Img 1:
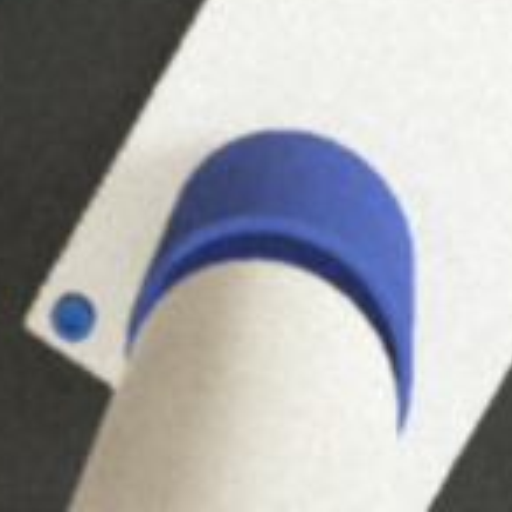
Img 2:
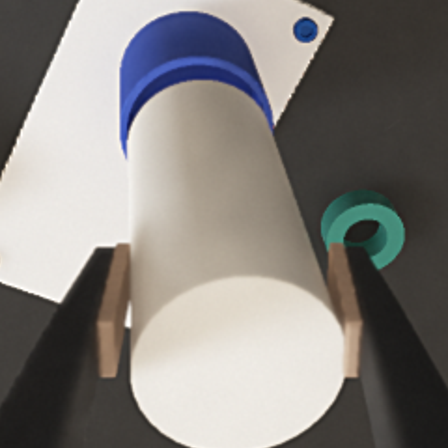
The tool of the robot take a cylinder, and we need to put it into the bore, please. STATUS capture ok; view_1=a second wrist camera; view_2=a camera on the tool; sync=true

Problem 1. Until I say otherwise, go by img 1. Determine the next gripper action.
It's lined up and straight, so guide it straight in.
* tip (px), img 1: (259, 399)
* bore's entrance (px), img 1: (266, 365)
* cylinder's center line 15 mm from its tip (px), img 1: (246, 464)
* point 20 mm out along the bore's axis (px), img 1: (250, 446)
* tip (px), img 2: (200, 147)
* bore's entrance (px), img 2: (197, 131)
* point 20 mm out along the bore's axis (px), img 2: (204, 170)
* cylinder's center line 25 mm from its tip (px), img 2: (210, 203)
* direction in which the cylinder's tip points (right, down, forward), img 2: [-0.11, -0.43, 0.89]
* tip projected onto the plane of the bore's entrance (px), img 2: (197, 131)
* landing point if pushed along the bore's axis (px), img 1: (266, 365)
